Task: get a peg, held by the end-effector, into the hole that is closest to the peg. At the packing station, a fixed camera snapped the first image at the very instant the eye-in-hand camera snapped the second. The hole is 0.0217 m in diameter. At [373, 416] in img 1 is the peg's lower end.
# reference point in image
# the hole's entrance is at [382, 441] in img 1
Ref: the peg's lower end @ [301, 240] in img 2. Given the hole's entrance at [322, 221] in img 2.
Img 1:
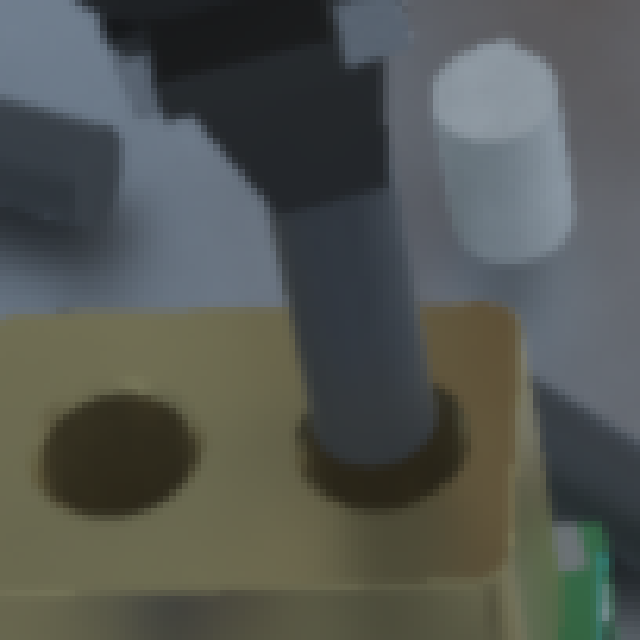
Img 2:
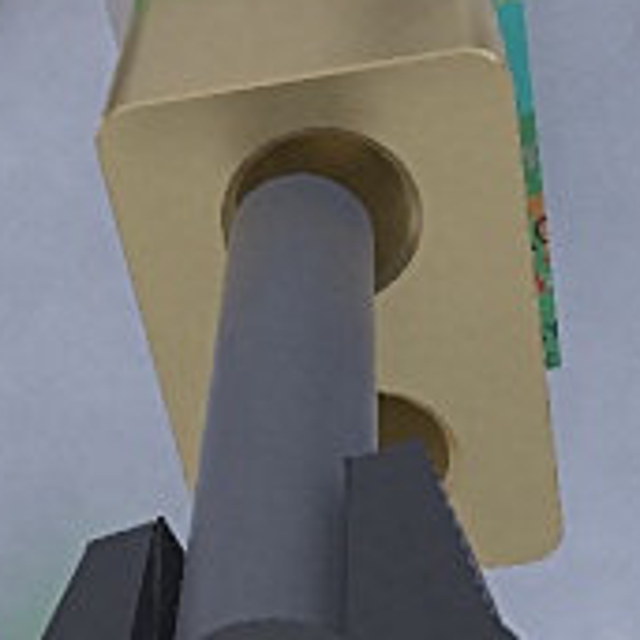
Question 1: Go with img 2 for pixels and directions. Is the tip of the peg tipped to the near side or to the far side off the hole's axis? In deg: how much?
0°
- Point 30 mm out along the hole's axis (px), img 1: [353, 296]
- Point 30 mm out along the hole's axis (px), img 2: [322, 350]
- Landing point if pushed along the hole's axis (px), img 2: [301, 231]
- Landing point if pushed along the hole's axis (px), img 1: [375, 426]
